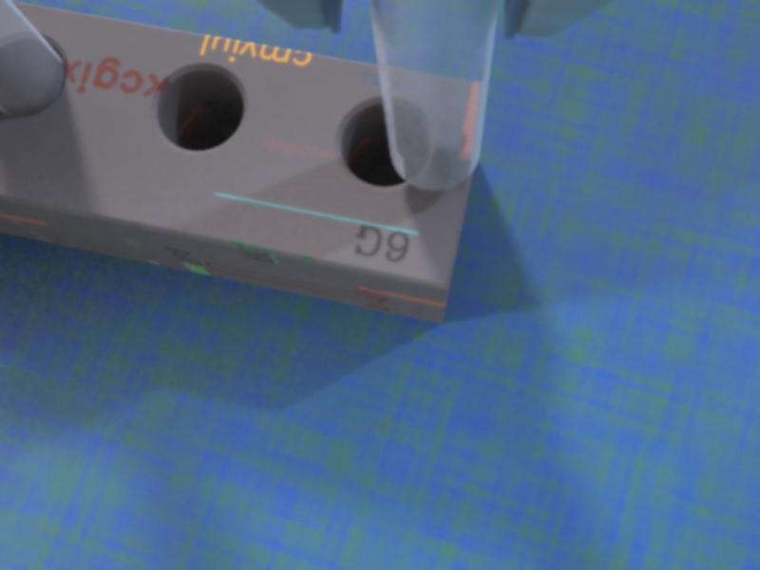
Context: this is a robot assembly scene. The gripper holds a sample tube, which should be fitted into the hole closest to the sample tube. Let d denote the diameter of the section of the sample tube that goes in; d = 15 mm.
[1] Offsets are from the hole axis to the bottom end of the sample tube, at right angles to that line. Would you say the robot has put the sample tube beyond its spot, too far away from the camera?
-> No
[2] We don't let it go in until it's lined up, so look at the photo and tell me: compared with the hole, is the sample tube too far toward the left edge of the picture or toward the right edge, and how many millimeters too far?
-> Toward the right edge, 8.5 mm
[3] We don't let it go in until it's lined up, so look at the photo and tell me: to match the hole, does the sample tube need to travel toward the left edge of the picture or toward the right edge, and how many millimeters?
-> Toward the left edge, 8.5 mm
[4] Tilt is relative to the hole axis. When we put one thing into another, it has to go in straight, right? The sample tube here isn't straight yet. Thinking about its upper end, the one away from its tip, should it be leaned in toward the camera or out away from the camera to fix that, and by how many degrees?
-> In toward the camera, 2 degrees.
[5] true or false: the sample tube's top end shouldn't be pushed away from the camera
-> true
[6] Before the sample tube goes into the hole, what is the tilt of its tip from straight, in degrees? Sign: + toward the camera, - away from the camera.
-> +2°
